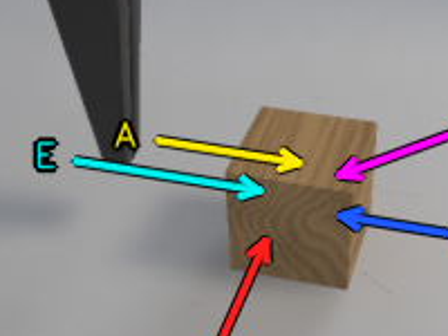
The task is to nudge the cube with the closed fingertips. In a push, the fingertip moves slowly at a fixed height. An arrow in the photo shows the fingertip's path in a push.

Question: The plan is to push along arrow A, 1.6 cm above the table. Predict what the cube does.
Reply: It slides, and turns clockwise by about 20° (seen from above).

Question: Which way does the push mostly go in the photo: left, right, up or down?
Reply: right

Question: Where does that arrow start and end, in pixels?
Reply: From (158, 140) to (298, 162)
